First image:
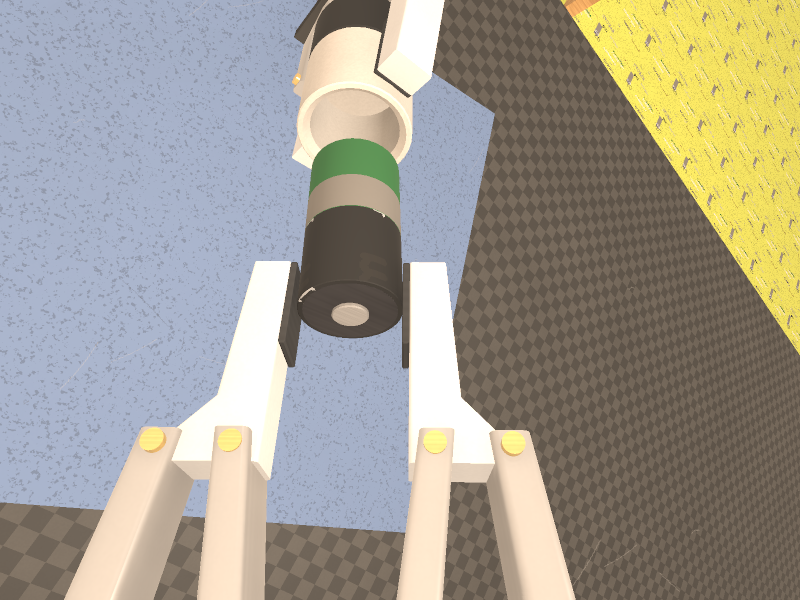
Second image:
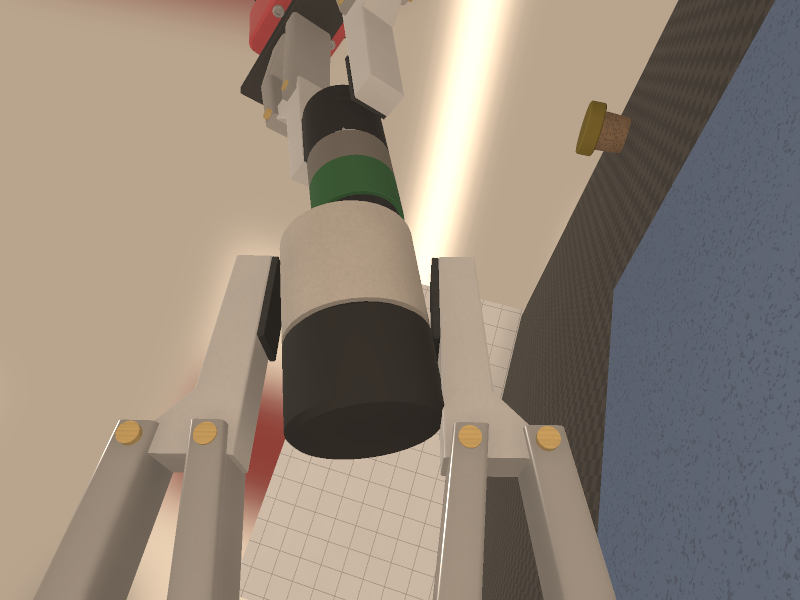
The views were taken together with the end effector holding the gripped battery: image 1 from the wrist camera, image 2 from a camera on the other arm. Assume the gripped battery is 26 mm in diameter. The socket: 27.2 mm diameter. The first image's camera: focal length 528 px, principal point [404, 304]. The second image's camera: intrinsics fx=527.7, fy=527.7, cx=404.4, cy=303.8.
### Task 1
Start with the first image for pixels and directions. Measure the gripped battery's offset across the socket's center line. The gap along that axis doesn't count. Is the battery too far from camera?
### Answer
Yes

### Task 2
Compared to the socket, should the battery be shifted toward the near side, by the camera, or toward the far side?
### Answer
Toward the near side, 5.5 mm.

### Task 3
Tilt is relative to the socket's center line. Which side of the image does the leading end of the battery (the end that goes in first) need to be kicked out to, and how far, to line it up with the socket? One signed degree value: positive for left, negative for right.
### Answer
-2°

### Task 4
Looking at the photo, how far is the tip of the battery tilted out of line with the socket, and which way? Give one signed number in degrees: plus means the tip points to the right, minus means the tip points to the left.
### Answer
-2°
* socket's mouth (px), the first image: [354, 134]
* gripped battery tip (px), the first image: [355, 173]
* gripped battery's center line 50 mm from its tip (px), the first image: [350, 312]
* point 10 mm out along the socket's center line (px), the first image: [352, 156]
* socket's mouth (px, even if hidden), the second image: [347, 246]
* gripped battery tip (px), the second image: [359, 226]
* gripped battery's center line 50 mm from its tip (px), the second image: [341, 119]
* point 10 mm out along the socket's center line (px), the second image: [343, 219]
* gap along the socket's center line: 10.6 mm
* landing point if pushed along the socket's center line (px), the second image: [363, 254]
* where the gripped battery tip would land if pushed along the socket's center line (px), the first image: [357, 149]
